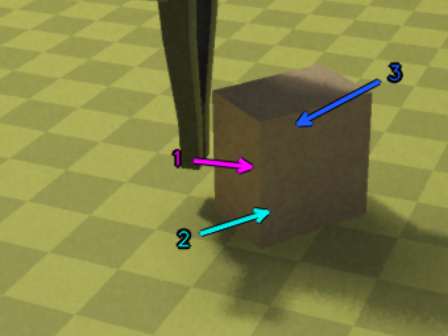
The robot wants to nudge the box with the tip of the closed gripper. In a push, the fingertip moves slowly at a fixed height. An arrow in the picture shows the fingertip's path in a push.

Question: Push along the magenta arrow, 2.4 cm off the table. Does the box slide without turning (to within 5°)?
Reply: No
